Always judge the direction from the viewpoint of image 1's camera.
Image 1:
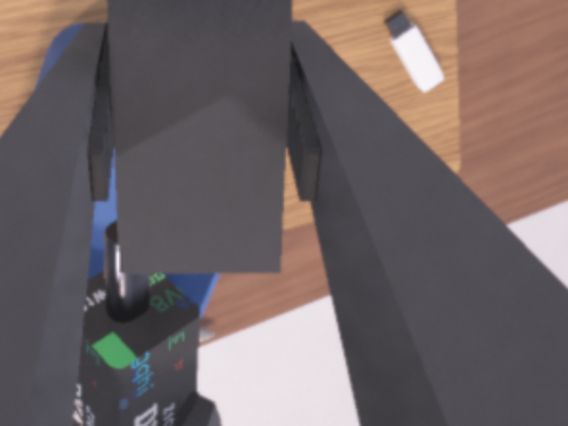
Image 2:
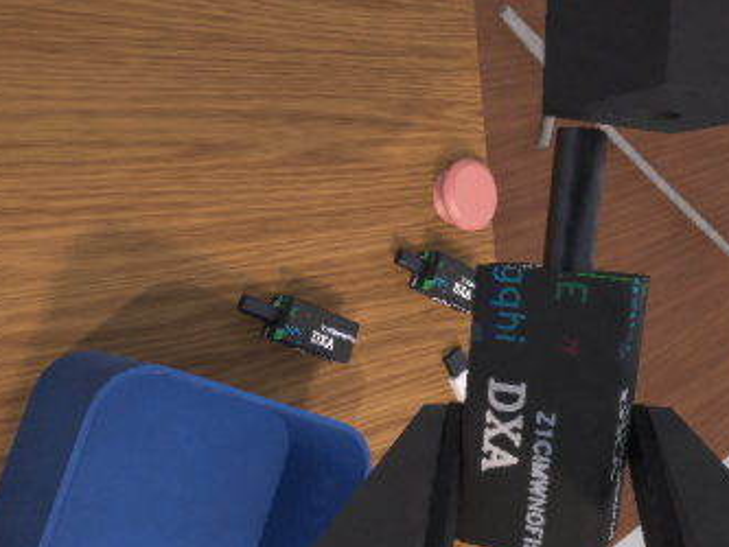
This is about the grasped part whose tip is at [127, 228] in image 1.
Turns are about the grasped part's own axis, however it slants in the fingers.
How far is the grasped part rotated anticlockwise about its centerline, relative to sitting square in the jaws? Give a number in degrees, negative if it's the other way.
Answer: -16
